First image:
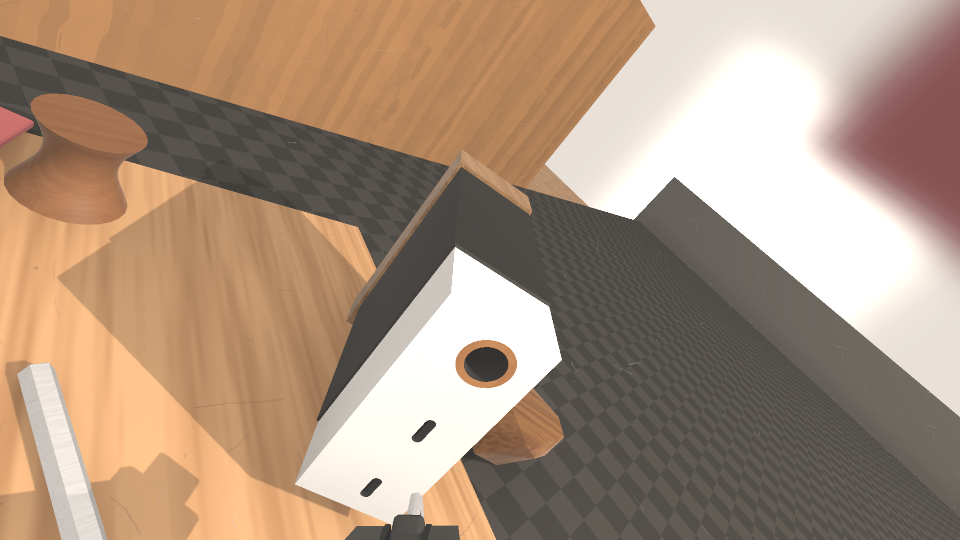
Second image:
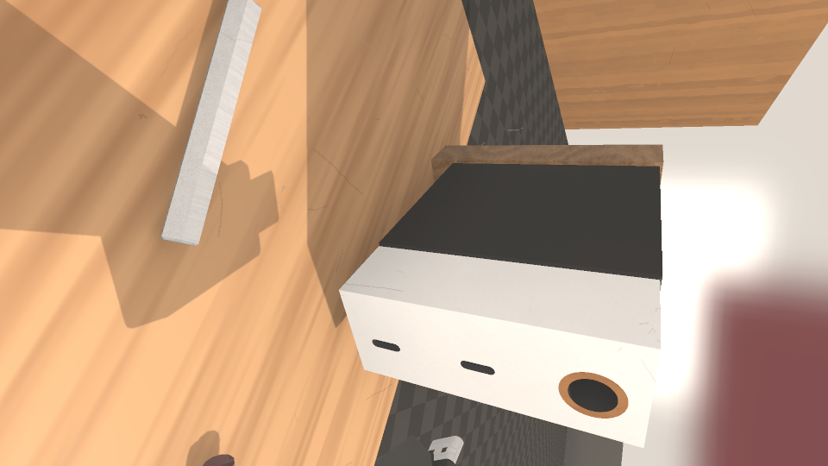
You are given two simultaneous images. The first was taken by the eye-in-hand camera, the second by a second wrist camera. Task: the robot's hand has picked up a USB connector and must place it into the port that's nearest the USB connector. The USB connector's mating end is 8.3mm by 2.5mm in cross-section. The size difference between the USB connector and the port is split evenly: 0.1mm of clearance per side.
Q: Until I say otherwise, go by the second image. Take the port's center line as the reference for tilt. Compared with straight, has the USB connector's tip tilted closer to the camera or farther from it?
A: Farther from the camera.
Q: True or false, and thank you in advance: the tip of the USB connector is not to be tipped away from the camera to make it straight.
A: True
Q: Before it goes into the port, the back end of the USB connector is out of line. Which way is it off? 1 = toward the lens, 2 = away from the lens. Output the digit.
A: 1
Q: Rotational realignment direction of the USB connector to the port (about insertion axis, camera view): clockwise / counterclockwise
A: clockwise
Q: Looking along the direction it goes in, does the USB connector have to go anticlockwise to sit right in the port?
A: No
